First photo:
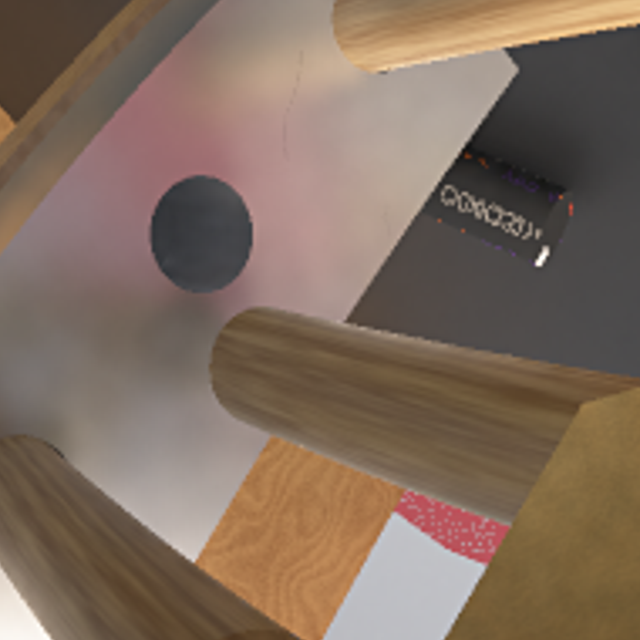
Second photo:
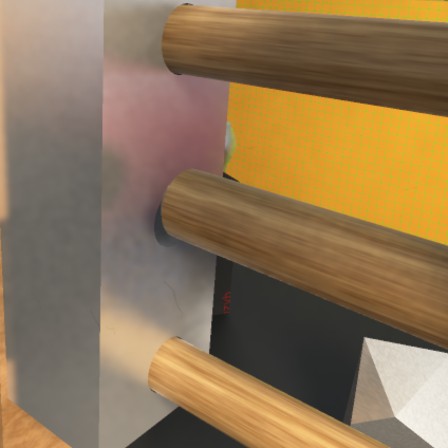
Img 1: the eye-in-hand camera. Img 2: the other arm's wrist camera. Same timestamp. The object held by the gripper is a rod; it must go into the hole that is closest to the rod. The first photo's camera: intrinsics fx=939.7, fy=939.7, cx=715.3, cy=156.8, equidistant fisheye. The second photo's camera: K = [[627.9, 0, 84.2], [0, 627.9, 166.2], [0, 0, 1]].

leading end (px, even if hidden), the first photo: [255, 364]
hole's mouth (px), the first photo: [202, 234]
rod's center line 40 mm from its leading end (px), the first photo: [492, 435]
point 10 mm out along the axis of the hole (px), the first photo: [237, 236]
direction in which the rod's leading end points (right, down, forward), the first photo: [-0.83, 0.01, 0.55]
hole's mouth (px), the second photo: [174, 216]
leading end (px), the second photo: [178, 200]
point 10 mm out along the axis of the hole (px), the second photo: [213, 230]
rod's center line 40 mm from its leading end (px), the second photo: [392, 276]
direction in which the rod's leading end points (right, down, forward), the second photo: [-0.67, -0.24, 0.70]
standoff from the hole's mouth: 9.0 mm
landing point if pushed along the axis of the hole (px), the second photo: [142, 188]
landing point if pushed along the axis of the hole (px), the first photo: [222, 354]
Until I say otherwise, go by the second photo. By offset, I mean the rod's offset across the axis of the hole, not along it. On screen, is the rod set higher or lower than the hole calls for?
higher
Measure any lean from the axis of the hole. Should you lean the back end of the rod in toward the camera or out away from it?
away
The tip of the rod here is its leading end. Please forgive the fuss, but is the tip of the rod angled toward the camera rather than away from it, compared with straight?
No
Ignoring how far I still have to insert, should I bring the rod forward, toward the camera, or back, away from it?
I should bring it back.
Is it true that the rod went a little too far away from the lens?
No
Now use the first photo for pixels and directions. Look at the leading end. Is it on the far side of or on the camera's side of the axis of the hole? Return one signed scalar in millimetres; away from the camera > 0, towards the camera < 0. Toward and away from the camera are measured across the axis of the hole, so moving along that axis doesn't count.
+5.1
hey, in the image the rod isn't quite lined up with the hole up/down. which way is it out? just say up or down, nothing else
down
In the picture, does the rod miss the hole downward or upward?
It misses downward in the picture.
